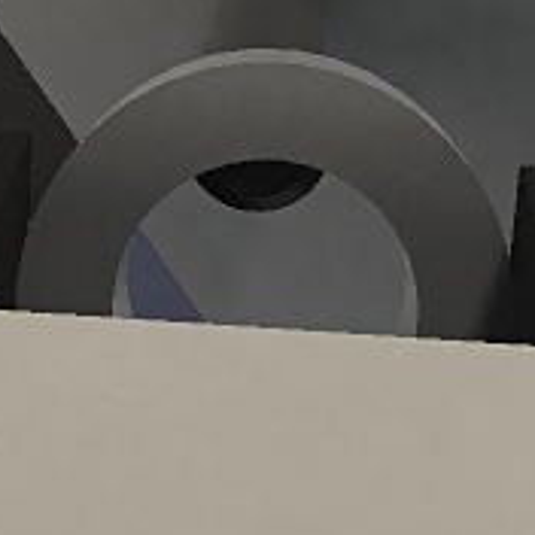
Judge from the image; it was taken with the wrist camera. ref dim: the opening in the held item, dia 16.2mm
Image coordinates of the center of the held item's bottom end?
(266, 277)

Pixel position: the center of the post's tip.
(257, 145)

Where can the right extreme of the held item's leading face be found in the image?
(494, 294)

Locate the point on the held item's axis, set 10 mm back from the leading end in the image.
(265, 310)

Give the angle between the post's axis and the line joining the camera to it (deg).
14.2

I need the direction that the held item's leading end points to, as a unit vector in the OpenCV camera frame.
[0.01, -0.13, 0.99]

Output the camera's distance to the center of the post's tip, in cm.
13.6 cm

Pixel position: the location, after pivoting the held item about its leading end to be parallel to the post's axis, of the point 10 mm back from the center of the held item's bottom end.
(263, 333)

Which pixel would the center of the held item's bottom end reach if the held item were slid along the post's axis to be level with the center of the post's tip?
(270, 213)

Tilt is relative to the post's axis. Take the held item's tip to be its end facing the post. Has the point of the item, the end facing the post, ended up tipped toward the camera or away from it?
Away from it

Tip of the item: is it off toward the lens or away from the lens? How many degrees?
Away from the lens, 7.5°

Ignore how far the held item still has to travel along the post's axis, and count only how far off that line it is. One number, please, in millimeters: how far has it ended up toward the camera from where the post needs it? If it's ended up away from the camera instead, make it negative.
-4.4 mm

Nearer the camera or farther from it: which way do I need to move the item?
Nearer the camera.

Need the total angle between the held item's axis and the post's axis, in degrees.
7.5
